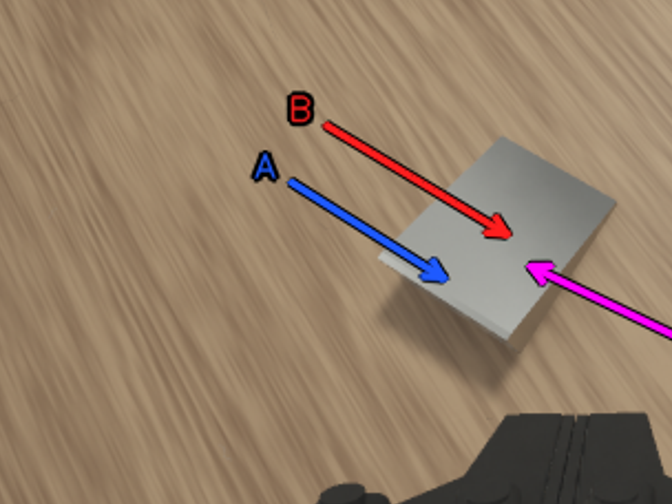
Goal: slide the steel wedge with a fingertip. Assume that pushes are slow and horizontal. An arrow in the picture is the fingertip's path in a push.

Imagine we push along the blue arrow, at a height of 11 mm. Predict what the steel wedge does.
It slides, and turns counterclockwise by about 55° (seen from above).
